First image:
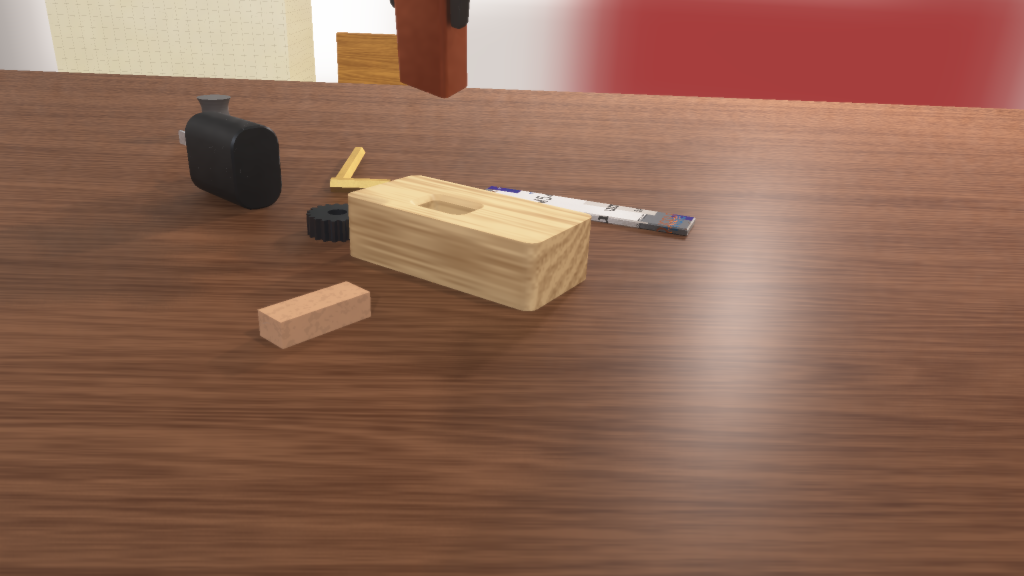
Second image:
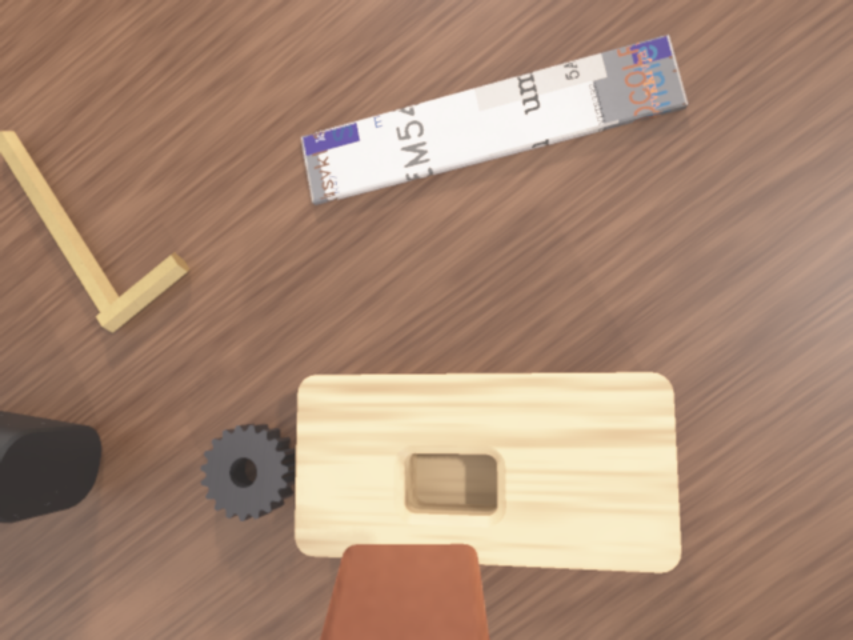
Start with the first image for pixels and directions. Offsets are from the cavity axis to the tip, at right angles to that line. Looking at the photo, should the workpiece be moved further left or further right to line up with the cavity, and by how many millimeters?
Further right, 5.0 mm
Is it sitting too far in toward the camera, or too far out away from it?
Too far in toward the camera
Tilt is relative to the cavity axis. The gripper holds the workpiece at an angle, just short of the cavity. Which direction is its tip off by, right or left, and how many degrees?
Right, 2 degrees
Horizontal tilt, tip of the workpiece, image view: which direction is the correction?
Left
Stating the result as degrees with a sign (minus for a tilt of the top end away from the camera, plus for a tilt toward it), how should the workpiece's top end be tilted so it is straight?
-18°
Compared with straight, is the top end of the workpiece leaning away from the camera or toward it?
Toward
